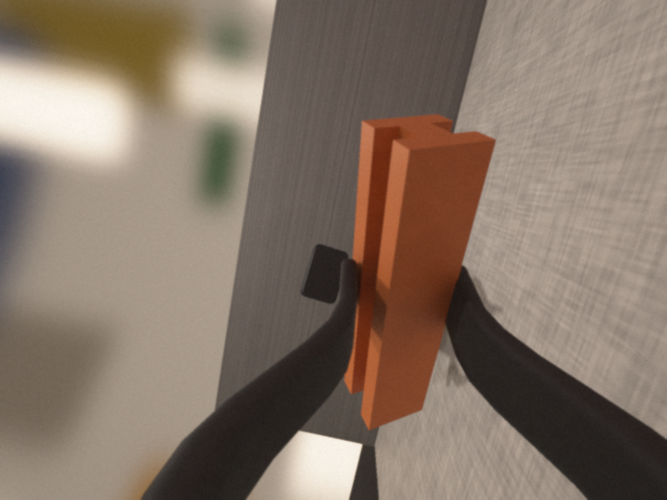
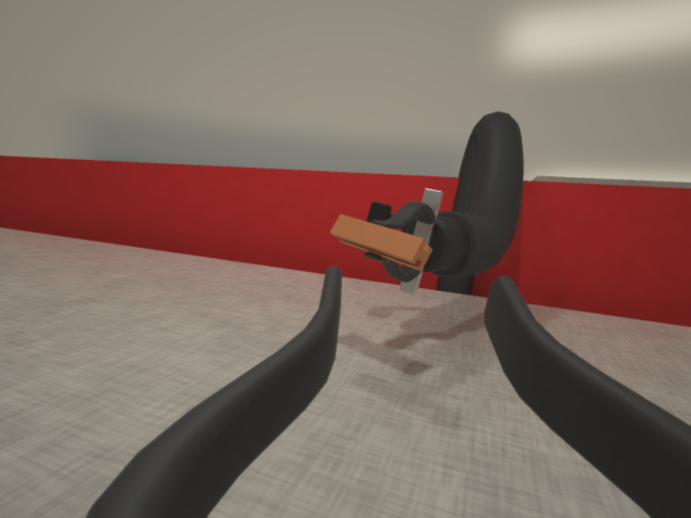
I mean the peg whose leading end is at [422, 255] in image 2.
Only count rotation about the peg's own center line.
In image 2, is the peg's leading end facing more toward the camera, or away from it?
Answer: toward
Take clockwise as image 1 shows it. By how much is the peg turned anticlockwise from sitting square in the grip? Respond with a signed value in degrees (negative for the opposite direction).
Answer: 25
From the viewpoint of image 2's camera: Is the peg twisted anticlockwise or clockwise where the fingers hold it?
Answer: clockwise
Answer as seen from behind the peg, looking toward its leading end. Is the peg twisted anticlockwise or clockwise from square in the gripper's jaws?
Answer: anticlockwise
